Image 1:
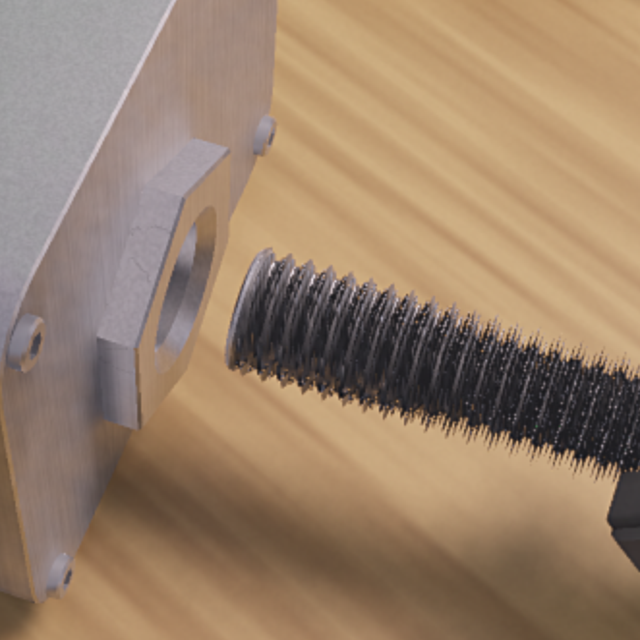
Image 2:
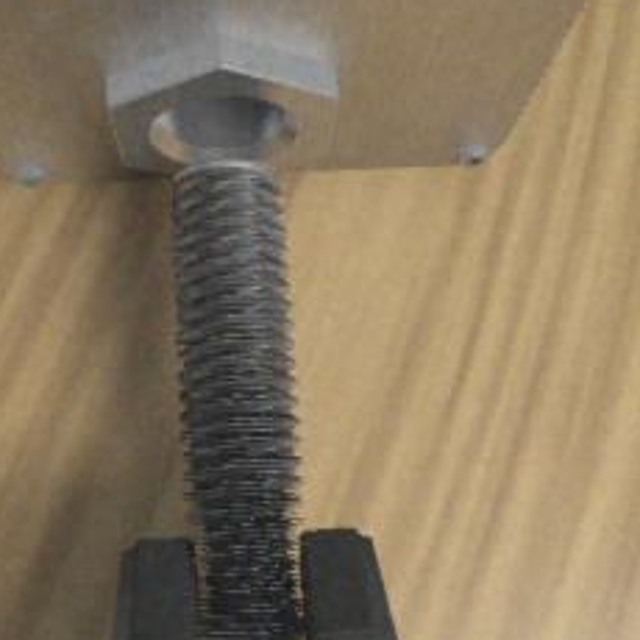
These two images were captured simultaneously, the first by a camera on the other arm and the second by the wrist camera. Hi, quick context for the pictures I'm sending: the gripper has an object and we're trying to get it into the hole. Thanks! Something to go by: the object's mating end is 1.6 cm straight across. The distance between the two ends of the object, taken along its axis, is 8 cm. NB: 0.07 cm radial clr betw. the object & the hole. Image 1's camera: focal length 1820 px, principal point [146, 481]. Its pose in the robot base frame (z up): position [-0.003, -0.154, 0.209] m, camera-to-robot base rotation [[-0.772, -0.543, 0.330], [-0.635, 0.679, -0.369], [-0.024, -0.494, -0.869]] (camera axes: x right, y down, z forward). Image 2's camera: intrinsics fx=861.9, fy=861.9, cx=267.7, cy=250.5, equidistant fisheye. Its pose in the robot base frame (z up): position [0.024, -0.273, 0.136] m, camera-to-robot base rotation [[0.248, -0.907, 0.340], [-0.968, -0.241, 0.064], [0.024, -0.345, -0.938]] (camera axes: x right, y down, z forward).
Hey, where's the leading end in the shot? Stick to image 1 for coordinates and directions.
[245, 308]
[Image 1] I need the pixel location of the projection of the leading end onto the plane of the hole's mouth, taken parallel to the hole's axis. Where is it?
[186, 290]
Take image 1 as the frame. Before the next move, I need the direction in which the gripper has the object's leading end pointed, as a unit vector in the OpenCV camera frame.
[-0.93, -0.30, 0.20]
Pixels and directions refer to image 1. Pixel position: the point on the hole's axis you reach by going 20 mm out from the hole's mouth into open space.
[342, 338]
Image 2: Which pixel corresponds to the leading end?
[226, 181]
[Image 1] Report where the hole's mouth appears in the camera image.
[186, 290]
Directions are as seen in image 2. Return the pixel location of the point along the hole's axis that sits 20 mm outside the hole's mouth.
[230, 266]
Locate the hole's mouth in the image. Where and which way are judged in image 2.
[224, 133]
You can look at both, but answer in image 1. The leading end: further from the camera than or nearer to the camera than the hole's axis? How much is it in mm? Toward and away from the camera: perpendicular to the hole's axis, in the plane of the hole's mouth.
0 mm
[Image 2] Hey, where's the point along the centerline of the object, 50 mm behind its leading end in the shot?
[247, 551]
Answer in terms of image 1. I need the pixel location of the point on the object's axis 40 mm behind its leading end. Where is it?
[568, 406]
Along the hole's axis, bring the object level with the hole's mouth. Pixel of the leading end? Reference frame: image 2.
[224, 133]
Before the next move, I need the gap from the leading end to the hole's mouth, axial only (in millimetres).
8 mm
